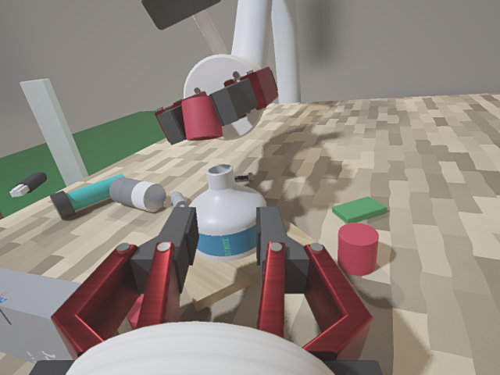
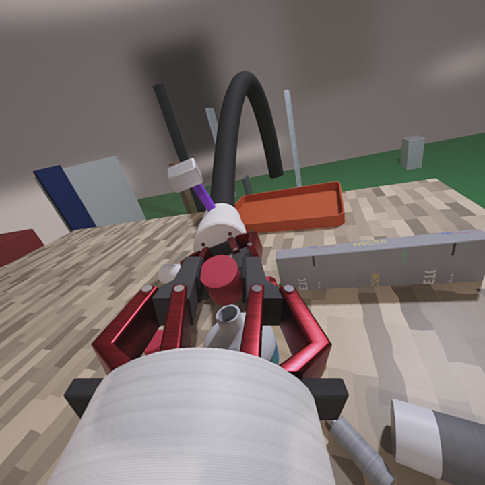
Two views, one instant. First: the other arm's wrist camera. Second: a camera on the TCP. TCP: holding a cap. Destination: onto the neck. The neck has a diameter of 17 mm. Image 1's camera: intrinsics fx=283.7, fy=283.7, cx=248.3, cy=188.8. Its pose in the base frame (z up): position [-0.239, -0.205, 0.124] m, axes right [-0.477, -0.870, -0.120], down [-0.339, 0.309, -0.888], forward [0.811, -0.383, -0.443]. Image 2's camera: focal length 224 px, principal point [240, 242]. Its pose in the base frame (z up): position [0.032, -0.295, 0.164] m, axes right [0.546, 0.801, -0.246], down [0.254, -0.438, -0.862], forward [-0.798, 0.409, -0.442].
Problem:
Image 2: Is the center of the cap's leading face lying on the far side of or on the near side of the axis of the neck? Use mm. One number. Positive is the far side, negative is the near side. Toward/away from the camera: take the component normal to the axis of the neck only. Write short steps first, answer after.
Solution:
Image 2: bottom at [227, 289], neck at [227, 313]
Image 1: bottom at [205, 138], neck at [219, 169]
Let g be the gap along the axis, d the offset away from image 2's camera, and s the offset to the right in image 2
s ≈ 5.0 mm
In image 2 it looks 13.4 mm out along the axis: 0.75 g + 0.67 d - 0.01 s = 13.4
In image 1 it looks 19.6 mm out along the axis: 0.93 g - 0.36 d - 0.01 s = 19.6
Solving: g = 20.2 mm, d = -2.5 mm
=> -2.5

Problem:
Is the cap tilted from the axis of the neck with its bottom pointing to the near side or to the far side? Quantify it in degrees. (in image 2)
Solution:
21° to the far side

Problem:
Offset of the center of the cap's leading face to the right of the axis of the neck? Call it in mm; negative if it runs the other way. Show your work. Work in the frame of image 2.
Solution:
Bottom at [227, 289], neck at [227, 313]
Gap along the axis ≈ 20.2 mm
Pushed straight on, it lands at [235, 313]
Its miss has a component of 7.5 px right
Scale that way ≈ 1.5 px/mm
Offset = 7.5 / 1.5 = 5.0 mm
=> 5.0
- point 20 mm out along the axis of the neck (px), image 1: [213, 138]
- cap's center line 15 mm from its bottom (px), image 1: [201, 113]
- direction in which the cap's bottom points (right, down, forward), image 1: [0.13, 0.99, 0.09]
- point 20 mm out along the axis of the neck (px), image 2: [219, 291]
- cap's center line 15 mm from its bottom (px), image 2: [221, 277]
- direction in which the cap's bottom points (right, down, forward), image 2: [0.18, 0.65, 0.74]
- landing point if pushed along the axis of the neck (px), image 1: [211, 169]
